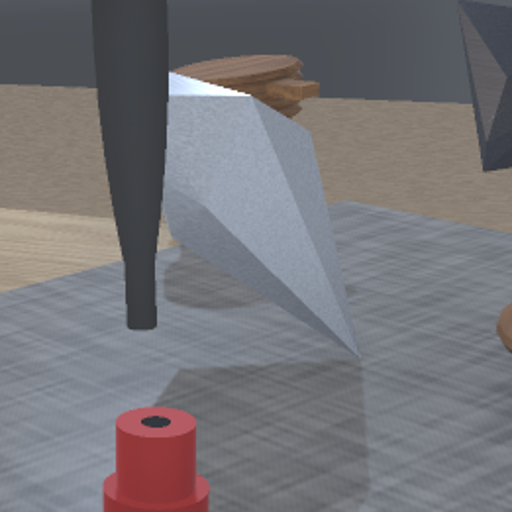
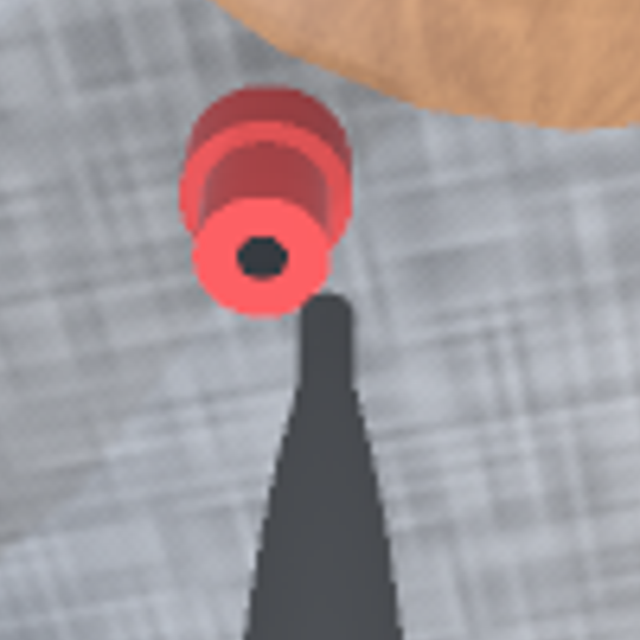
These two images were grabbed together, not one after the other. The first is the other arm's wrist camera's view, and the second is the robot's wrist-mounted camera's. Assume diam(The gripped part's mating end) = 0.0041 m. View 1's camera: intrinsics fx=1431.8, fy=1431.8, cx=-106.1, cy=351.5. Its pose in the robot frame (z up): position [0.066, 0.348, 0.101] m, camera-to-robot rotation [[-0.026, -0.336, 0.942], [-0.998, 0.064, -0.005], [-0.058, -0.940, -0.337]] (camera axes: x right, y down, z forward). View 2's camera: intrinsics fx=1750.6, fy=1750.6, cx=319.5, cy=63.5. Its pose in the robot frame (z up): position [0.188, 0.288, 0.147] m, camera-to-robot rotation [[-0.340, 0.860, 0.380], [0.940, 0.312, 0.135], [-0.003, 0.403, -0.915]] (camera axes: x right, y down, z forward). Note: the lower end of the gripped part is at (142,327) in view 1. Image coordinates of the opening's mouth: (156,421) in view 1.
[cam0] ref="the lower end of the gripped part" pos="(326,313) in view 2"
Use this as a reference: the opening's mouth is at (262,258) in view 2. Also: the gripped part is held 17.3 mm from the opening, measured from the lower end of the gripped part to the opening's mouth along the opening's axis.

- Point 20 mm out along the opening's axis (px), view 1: (156,292)
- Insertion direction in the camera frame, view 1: [0.06, 0.94, 0.34]
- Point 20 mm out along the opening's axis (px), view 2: (253,393)
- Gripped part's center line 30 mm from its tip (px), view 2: (323,619)
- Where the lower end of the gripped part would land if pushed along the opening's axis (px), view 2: (326,203)
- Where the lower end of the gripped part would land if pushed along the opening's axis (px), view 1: (142,441)
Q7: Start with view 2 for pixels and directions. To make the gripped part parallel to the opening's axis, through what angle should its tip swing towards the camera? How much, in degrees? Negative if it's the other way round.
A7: -5.0
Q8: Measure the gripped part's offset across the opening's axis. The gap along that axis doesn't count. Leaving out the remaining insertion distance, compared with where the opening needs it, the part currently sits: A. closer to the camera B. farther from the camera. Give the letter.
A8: A
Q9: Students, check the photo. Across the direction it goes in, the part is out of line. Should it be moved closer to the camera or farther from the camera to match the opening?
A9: Farther
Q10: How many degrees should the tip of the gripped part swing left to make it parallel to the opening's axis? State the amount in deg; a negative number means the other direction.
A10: 0.2
